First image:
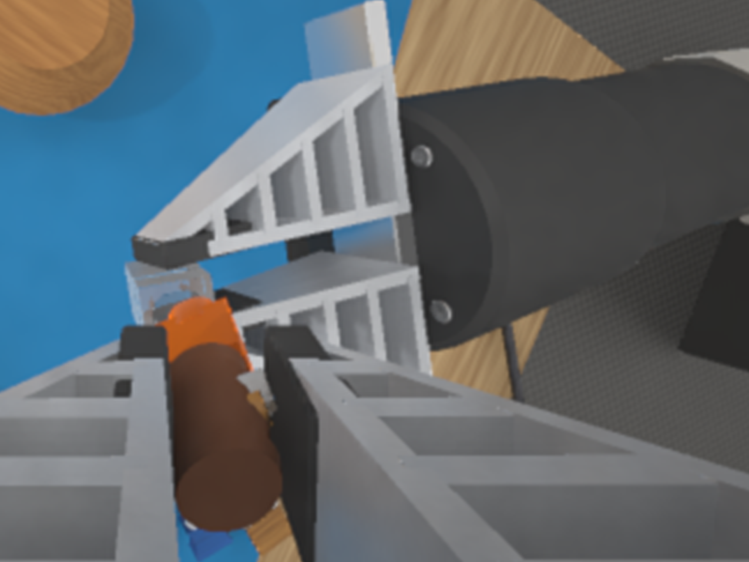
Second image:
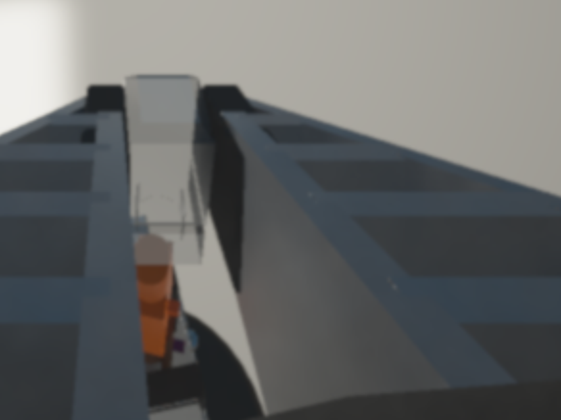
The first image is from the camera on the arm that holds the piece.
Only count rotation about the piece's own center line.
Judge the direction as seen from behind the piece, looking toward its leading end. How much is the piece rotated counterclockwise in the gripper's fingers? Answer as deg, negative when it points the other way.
+22

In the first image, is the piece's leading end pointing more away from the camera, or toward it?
away

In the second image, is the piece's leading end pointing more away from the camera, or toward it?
toward
